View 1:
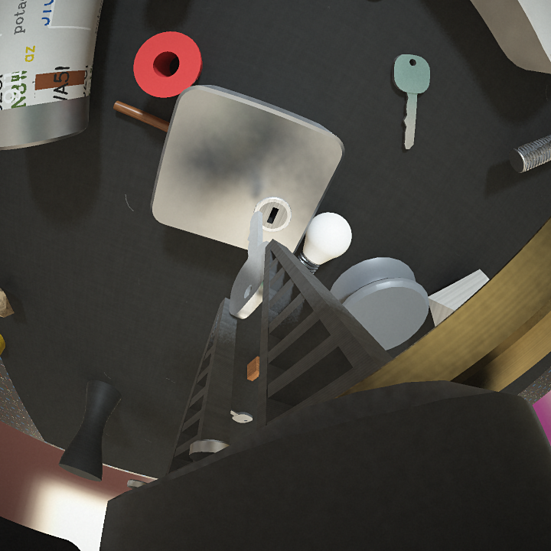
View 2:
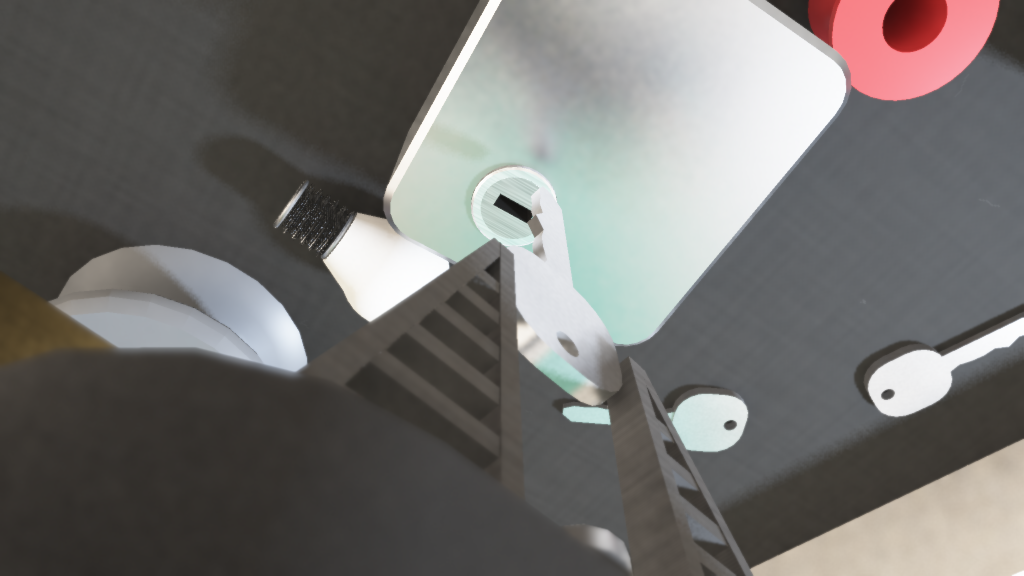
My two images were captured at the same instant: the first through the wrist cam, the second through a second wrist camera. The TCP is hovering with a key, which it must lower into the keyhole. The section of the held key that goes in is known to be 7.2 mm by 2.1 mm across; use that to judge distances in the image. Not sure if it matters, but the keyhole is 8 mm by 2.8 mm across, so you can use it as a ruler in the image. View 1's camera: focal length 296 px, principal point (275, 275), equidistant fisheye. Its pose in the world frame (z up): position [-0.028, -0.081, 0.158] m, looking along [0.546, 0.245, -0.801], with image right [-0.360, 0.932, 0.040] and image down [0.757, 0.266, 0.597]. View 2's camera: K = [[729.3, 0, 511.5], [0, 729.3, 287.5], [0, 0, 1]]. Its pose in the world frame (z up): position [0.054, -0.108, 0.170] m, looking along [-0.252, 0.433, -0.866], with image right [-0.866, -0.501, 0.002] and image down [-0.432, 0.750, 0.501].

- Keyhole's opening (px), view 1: (272, 215)
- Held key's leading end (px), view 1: (255, 215)
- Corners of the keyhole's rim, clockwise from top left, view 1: (273, 206), (279, 209), (272, 224), (266, 222)
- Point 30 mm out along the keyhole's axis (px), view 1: (275, 251)
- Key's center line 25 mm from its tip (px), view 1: (254, 246)
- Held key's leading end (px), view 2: (542, 193)
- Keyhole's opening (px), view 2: (514, 208)
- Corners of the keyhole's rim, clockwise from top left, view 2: (500, 193), (535, 212), (527, 223), (493, 204)
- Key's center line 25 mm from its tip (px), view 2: (549, 257)
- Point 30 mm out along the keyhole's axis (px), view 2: (514, 284)
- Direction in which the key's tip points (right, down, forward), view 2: [0.00, -0.50, 0.87]
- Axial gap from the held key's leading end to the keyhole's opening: 8.3 mm
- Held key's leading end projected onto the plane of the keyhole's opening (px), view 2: (541, 177)
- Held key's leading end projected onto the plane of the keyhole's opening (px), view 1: (255, 207)
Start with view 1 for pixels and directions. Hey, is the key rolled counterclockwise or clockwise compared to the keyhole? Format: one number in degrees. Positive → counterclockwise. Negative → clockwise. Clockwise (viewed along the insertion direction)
-13.6
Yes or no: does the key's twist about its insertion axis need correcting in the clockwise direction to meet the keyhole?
No
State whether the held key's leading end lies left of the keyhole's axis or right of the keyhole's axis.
Left
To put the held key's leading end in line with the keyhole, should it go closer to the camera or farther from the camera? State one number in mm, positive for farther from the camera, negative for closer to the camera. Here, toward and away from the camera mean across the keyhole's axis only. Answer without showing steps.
4.1
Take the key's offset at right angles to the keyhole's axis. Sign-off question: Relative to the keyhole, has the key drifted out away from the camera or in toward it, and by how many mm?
In toward the camera, 4.1 mm
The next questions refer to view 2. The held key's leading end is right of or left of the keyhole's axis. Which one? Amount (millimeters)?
5.6 mm right
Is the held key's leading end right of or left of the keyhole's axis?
Right
